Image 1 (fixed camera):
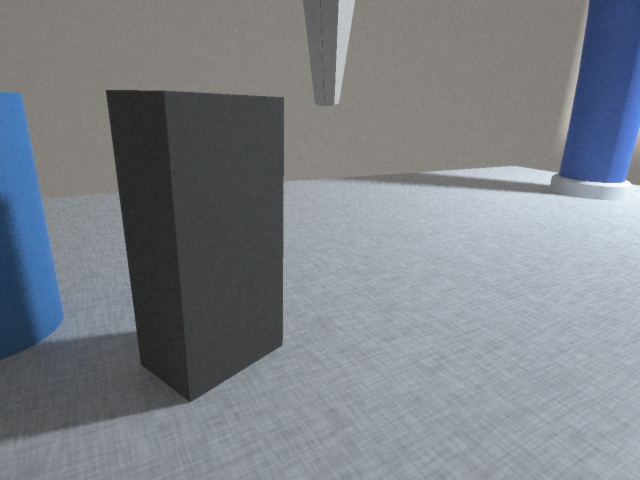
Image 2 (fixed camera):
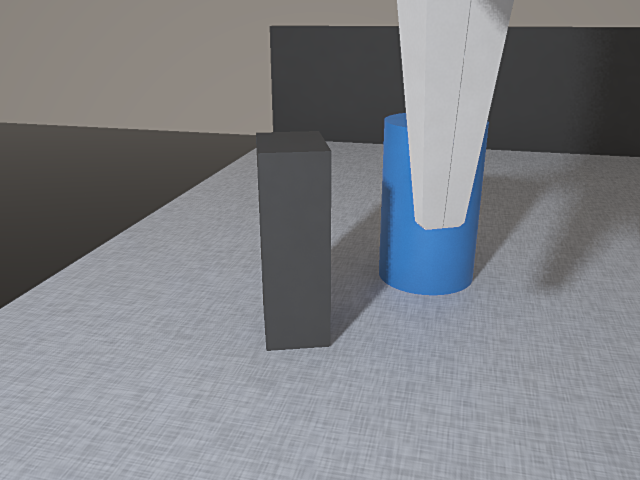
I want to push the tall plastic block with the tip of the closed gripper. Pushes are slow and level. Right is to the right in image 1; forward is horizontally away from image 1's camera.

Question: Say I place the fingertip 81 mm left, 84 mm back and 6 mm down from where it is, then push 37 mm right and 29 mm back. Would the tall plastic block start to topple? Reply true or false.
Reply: true
